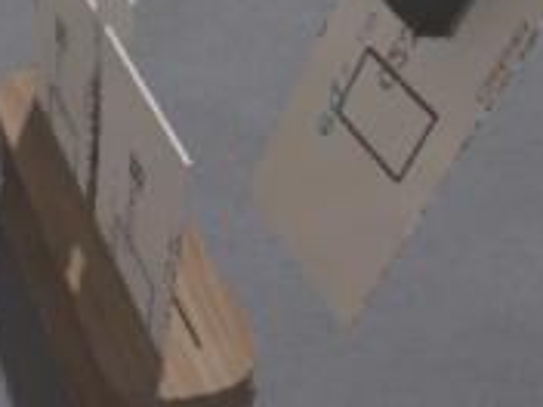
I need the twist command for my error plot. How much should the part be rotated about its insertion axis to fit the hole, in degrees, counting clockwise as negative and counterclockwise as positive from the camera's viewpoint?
-3°
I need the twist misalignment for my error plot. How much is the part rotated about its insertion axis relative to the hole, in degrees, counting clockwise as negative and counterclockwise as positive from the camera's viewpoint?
3°
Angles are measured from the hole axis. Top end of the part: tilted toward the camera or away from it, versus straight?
Away
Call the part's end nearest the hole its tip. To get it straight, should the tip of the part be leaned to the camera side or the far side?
Lean it 7° to the far side.
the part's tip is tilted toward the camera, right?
yes
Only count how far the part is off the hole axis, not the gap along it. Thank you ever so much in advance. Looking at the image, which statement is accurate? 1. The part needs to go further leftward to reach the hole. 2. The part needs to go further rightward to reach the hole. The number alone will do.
1
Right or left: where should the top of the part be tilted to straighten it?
left
